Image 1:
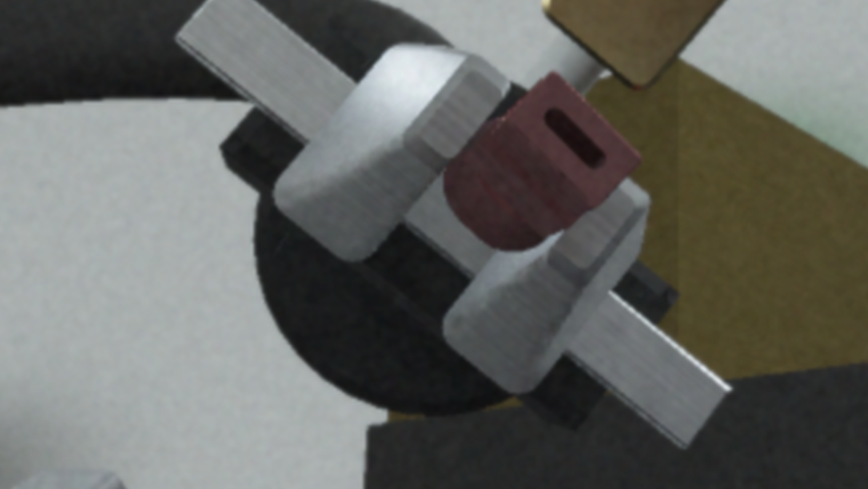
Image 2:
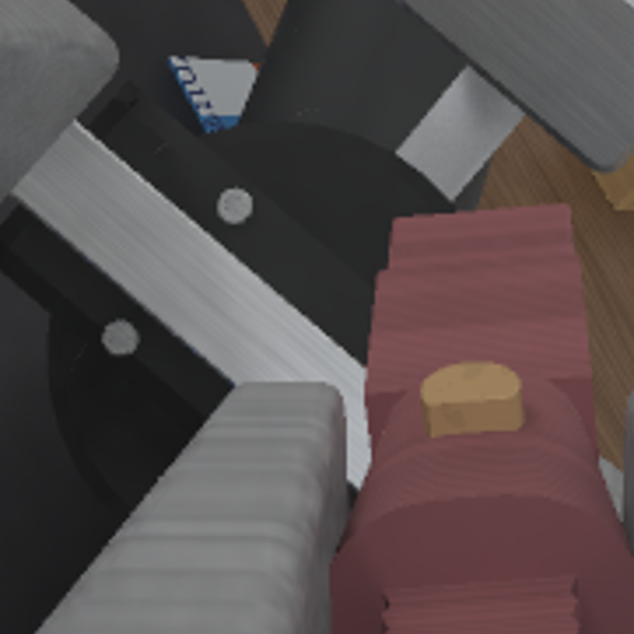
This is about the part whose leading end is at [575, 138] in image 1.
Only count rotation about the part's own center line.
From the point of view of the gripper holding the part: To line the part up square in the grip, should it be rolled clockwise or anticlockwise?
clockwise
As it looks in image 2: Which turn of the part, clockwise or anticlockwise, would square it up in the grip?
clockwise
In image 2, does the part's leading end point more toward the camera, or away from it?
away
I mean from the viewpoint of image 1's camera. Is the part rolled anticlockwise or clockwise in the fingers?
clockwise
